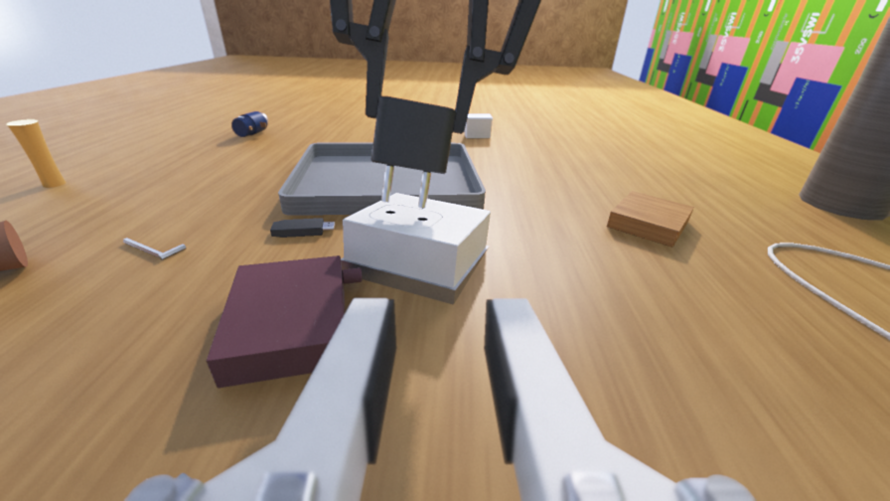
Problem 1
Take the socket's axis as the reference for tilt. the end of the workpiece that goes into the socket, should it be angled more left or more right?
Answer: right
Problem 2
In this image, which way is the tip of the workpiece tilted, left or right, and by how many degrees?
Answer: Left, 6 degrees
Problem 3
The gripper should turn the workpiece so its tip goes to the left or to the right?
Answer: So the tip goes to the right.
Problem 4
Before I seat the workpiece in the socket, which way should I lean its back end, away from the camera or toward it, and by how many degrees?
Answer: Toward the camera, by 13 degrees.
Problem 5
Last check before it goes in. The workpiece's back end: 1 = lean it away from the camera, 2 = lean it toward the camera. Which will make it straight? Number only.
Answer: 2
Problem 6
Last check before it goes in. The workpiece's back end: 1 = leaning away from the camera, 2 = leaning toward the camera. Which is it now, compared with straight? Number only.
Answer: 1
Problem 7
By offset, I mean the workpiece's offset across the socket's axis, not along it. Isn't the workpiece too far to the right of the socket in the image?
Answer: No
